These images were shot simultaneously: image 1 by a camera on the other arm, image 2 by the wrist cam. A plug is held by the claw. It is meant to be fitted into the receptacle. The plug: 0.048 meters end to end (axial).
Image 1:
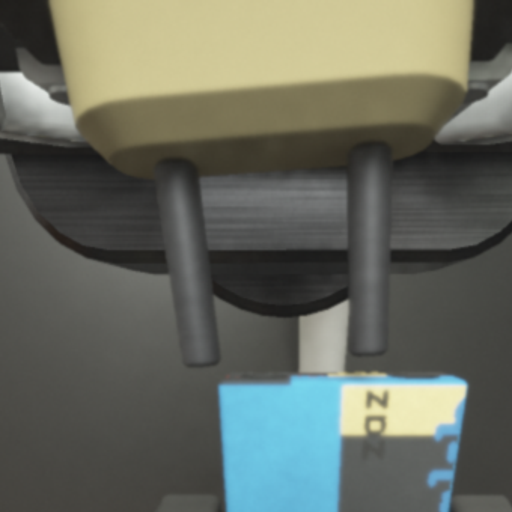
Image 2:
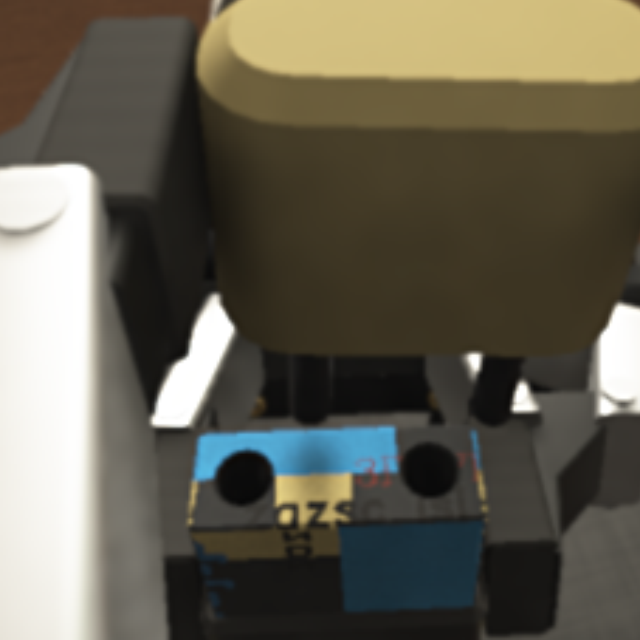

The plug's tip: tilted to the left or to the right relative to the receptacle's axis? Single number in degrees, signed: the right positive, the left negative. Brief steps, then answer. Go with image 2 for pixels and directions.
Tip at (400, 410)
30 mm back along its center line: (425, 207)
If it were straight, that would be at (403, 208)
The difference has a component of 22.1 px to the right
At about 11.87 px/mm, that's 22.1 / 11.87 = 1.9 mm
Its rear end leans asin(1.9 / 30) = 4° that way, so its tip points to the left
Answer: -4

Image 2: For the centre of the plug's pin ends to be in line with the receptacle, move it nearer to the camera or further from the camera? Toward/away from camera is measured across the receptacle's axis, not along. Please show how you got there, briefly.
Image 2: tip at (400, 410), receptacle at (337, 474)
Image 1: tip at (284, 360), receptacle at (339, 376)
Let g be the gap along the axis, d the offset away from image 2's camera, and s the offset to the right in image 2
s ≈ 6.8 mm
In image 2 it looks 5.5 mm out along the axis: 0.48 g + 0.87 d - 0.06 s = 5.5
In image 1 it looks 1.7 mm out along the axis: 0.99 g - 0.11 d - 0.01 s = 1.7
Solving: g = 2.4 mm, d = 5.5 mm
Answer: Nearer

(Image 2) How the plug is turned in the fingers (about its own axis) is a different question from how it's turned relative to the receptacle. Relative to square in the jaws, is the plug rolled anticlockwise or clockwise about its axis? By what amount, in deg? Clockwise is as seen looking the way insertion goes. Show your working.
Across its tip, its midline runs from (290, 410) to (510, 411)
Square in the fingers, that would run from (290, 410) to (510, 411)
So it's rolled about 0°
Answer: 0°
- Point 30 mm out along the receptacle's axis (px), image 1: (352, 58)
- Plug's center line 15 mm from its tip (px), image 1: (274, 201)
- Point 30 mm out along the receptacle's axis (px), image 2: (322, 280)
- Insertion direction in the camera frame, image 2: [0.02, 0.78, 0.62]
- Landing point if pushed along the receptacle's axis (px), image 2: (400, 423)
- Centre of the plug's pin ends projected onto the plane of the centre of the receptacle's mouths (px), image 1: (284, 382)

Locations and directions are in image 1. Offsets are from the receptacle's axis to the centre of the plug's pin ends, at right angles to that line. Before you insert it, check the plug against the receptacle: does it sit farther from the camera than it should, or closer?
Closer
